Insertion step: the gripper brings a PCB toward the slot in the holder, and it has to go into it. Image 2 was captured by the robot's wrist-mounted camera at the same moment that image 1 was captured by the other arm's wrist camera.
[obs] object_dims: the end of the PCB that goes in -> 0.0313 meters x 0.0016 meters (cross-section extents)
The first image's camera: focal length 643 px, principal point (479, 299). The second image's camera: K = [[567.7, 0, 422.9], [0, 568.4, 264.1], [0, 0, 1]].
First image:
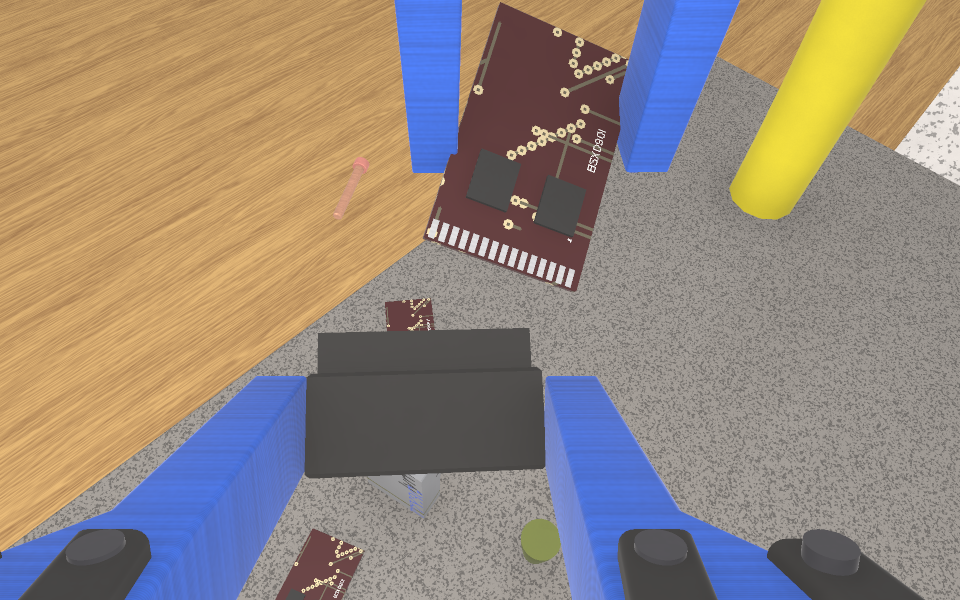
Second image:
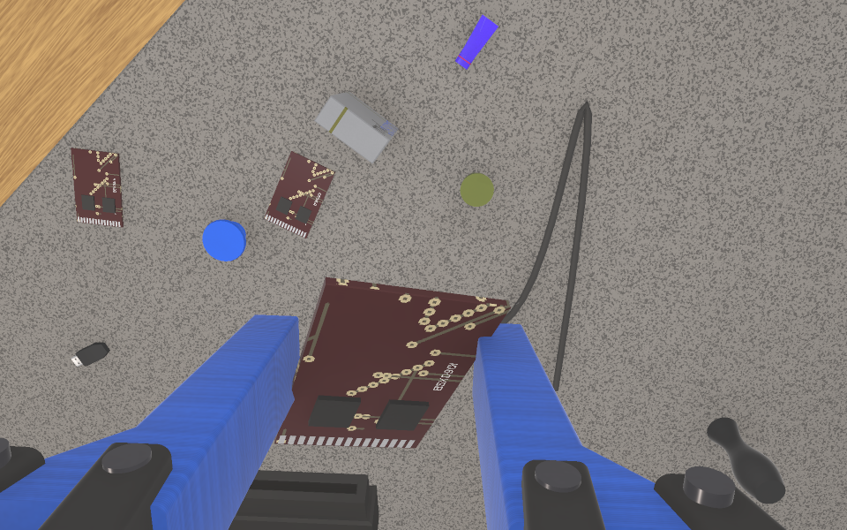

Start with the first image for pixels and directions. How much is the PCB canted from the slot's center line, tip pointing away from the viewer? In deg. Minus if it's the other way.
1.5
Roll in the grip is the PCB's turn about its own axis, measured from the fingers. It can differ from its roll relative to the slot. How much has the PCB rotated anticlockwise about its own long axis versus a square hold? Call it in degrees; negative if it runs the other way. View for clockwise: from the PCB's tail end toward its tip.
10.4
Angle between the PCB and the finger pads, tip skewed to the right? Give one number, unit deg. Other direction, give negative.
-18.5
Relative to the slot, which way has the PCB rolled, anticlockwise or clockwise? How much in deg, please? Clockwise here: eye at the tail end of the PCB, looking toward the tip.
anticlockwise, 10.8°
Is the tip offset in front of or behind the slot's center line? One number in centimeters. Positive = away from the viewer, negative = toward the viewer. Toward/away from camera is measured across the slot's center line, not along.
0.4
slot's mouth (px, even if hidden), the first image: (425, 333)
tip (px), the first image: (500, 266)
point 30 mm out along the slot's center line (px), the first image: (422, 176)
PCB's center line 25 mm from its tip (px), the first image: (535, 147)
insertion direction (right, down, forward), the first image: [0.04, 0.98, -0.21]
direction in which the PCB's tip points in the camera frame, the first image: [-0.28, 0.94, -0.19]
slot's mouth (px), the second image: (287, 485)
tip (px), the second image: (347, 443)
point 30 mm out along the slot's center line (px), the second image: (264, 407)
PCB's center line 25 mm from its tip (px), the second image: (378, 380)
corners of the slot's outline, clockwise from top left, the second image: (219, 477), (357, 483), (355, 492), (216, 487)
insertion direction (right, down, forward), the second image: [-0.01, 0.76, 0.65]
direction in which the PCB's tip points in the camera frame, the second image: [-0.32, 0.68, 0.66]
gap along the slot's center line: 1.3 cm
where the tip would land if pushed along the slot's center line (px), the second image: (351, 474)
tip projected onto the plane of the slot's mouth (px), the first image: (503, 334)
